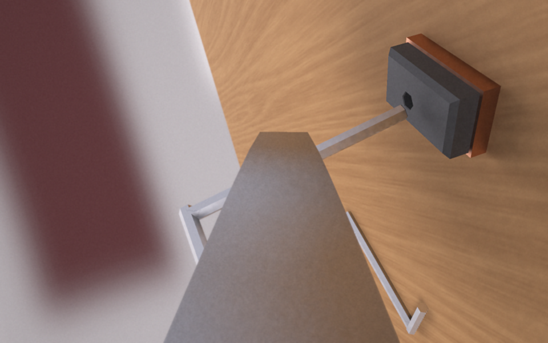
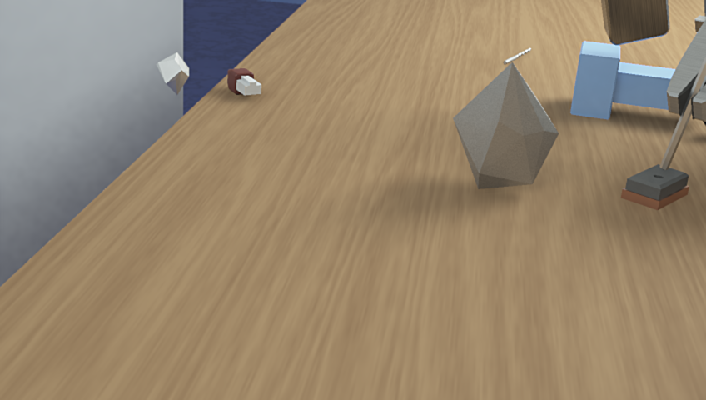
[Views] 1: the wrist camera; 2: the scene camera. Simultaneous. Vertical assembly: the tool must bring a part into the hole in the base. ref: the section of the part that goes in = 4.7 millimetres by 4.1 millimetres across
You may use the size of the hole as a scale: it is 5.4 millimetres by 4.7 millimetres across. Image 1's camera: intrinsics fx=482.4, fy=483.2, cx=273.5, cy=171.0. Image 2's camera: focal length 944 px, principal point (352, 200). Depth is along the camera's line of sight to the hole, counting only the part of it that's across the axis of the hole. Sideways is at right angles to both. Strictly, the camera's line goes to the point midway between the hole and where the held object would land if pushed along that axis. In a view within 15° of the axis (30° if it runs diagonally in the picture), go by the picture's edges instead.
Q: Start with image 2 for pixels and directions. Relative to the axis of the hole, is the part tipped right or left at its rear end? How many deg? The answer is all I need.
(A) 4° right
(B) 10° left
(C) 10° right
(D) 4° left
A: C
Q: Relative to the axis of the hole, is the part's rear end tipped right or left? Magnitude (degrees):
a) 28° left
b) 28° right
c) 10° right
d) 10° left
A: c
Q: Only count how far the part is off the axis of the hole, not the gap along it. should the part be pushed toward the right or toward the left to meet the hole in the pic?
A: toward the left
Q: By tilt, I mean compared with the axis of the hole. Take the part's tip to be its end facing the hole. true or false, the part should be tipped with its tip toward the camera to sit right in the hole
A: true
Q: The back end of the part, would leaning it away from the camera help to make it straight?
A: Yes
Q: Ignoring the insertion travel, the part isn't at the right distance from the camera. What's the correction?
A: Bring it closer to the camera.
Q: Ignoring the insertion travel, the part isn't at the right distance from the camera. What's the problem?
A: It's too far from the camera.
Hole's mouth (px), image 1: (407, 101)
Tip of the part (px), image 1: (403, 111)
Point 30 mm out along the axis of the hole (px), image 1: (313, 130)
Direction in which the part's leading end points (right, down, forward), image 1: [0.90, -0.44, 0.07]
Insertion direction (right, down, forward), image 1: [0.93, -0.30, 0.19]
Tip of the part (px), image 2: (663, 168)
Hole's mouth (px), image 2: (658, 176)
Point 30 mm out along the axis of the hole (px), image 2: (669, 122)
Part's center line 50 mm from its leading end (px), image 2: (699, 82)
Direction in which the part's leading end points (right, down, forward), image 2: [-0.20, 0.85, 0.49]
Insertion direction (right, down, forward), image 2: [-0.07, 0.92, 0.38]
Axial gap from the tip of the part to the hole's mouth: 3.7 mm
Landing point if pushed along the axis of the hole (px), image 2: (662, 174)
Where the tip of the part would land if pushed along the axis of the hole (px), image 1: (415, 108)
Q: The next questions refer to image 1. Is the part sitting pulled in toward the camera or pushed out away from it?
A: Pulled in toward the camera, 3.1 mm.
